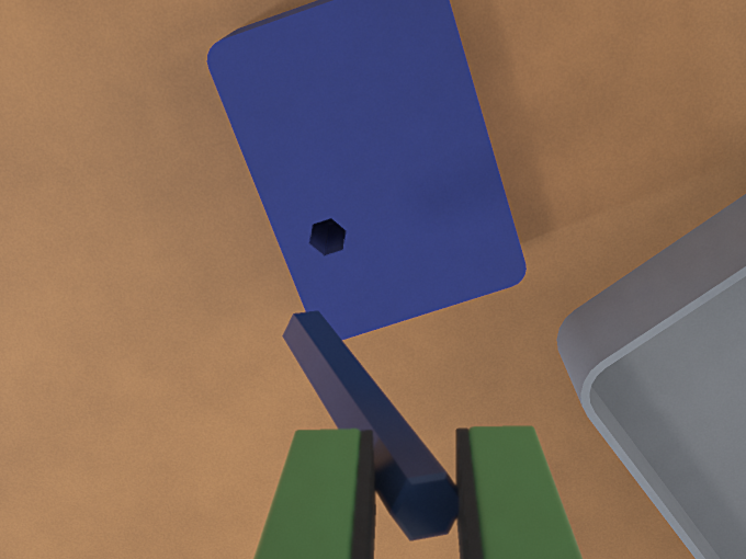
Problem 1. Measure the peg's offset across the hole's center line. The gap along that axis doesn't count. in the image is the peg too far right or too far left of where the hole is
too far left
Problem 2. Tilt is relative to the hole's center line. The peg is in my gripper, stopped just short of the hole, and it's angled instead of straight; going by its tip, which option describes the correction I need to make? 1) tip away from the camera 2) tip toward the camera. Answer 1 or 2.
2
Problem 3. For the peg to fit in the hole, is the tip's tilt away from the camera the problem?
Yes
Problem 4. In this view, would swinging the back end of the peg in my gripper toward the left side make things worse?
No
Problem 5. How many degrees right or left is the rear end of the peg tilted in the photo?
14° right.
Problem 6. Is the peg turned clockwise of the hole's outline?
Yes.
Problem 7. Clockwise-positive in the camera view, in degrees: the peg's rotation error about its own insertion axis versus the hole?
17°
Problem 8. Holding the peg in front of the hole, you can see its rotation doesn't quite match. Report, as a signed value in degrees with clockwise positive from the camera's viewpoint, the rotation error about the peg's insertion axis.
+17 degrees
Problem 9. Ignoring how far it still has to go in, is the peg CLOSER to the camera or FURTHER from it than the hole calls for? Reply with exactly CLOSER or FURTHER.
CLOSER
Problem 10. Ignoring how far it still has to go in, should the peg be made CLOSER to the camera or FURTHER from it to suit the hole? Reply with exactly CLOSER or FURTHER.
FURTHER
